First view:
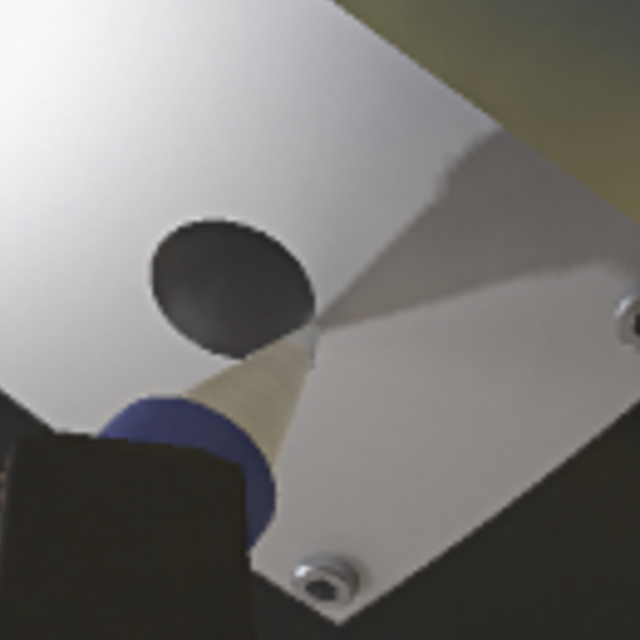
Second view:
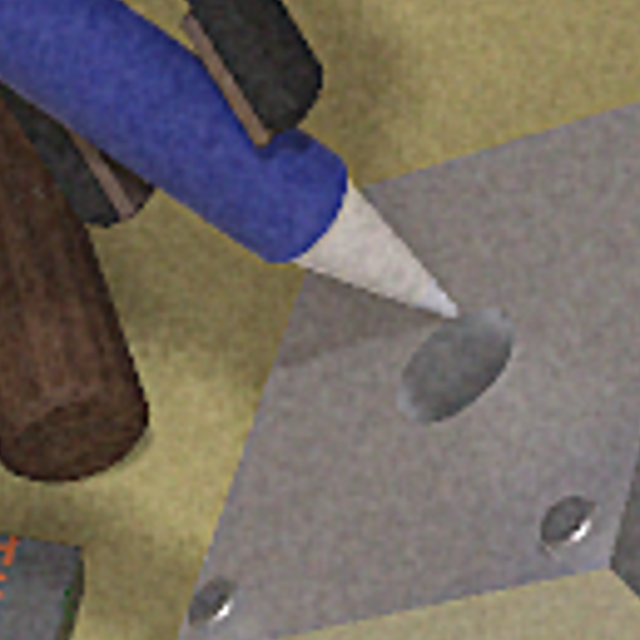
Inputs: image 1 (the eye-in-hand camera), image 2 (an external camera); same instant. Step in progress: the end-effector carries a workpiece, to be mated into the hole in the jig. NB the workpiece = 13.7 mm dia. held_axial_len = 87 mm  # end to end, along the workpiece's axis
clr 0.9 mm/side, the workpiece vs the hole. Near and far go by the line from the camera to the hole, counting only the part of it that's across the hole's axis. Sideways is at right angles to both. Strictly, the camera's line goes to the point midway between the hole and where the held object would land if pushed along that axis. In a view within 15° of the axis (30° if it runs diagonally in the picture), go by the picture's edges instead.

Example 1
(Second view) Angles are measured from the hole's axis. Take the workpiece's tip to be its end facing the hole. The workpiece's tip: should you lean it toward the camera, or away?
toward
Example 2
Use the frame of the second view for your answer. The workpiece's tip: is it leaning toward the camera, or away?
away
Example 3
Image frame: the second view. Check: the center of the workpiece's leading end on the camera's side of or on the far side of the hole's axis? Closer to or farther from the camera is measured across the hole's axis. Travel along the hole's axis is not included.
far side
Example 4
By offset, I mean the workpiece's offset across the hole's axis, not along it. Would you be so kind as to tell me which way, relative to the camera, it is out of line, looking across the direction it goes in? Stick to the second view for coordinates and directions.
Away from the camera
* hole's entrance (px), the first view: [230, 292]
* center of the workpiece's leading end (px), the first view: [315, 329]
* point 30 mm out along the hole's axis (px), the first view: [89, 521]
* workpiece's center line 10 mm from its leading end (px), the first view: [269, 383]
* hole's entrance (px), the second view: [455, 365]
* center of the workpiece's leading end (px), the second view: [453, 313]
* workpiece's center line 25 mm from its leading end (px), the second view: [296, 204]
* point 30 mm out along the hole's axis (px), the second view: [286, 190]
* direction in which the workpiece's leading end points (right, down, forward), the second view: [0.70, 0.50, 0.52]
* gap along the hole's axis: 0.3 mm
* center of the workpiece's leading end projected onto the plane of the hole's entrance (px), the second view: [455, 315]
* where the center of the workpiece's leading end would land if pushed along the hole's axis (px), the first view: [316, 327]
